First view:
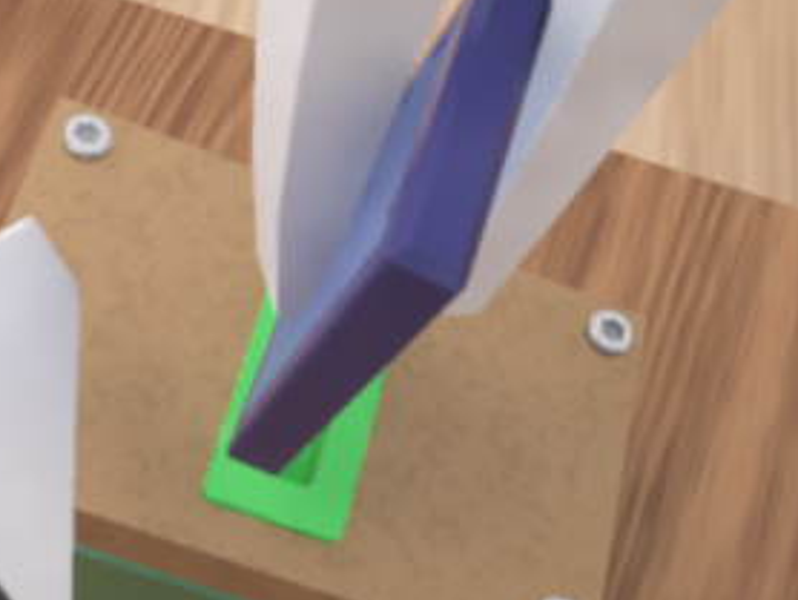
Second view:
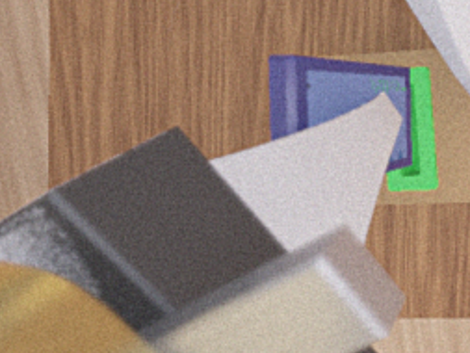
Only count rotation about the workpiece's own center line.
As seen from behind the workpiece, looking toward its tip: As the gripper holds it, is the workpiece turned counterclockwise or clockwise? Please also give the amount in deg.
clockwise, 27°
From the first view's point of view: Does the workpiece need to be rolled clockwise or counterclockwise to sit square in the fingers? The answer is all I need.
counterclockwise
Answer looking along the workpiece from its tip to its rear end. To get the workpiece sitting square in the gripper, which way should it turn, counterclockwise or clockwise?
clockwise
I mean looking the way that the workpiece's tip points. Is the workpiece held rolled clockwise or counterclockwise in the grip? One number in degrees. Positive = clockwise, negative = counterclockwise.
27
